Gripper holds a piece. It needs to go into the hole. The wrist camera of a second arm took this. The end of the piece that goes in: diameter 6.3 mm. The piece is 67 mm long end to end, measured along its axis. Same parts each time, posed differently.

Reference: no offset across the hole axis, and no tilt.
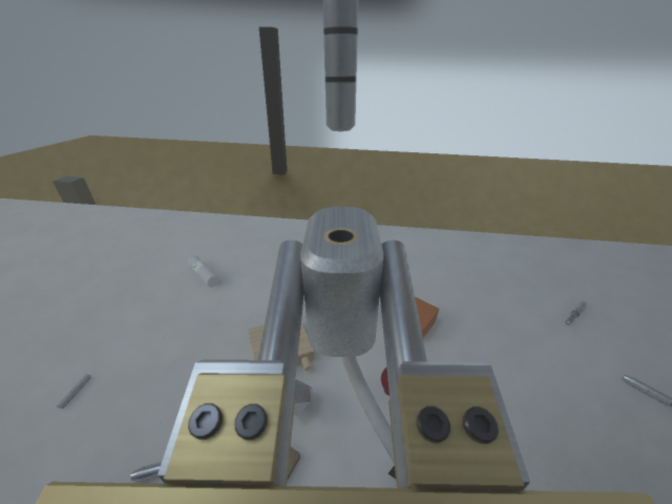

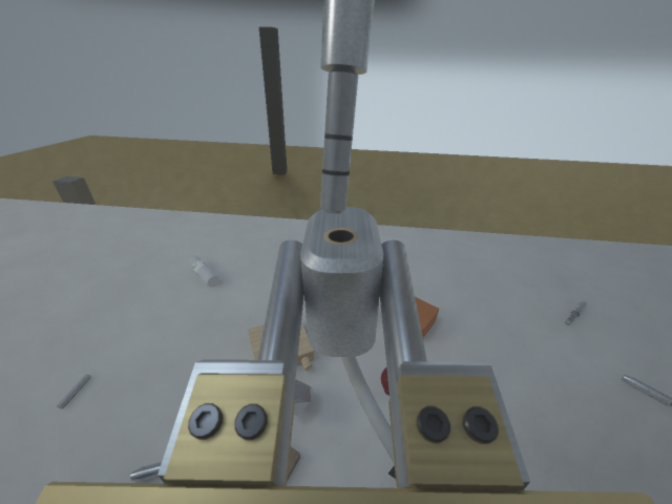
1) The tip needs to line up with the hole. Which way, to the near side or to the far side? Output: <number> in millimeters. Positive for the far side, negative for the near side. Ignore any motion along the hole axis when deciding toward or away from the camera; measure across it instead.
2.6
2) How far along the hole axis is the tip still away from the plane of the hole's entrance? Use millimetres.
8.4 mm

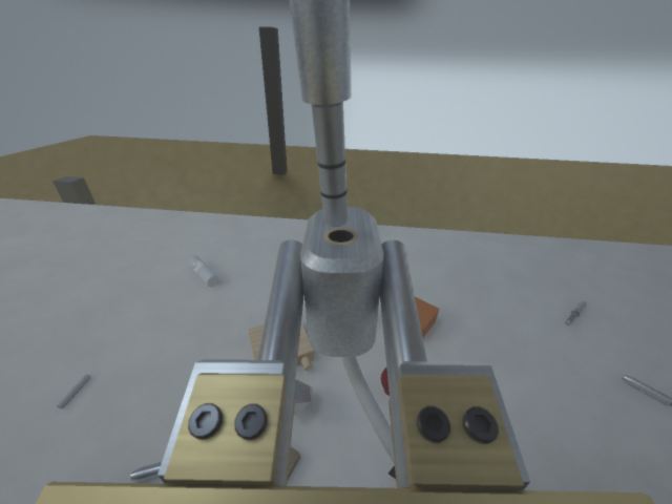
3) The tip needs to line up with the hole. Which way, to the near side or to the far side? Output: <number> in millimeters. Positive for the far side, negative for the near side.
-1.0
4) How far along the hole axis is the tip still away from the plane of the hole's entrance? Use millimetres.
3.8 mm

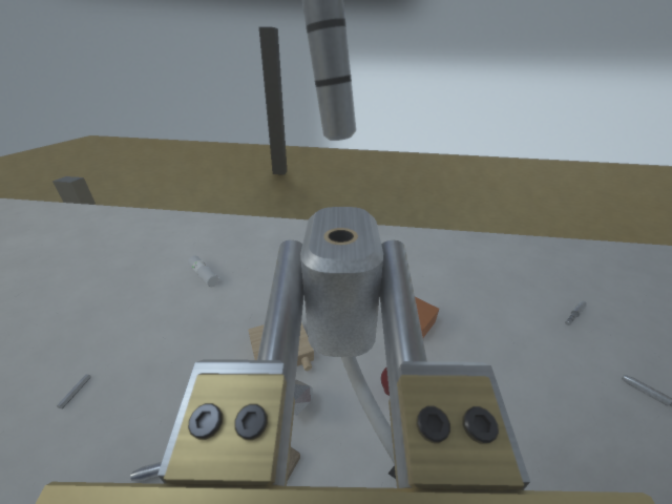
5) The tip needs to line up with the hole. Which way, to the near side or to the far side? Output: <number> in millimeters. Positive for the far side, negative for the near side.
9.1
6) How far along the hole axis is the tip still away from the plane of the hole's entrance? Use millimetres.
26.8 mm

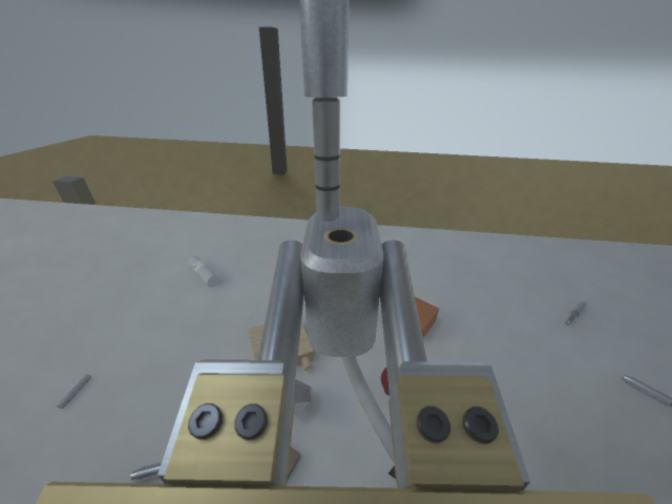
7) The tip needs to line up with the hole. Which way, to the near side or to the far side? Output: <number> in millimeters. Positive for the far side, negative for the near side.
-5.1
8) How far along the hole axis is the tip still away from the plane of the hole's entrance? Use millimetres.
2.9 mm
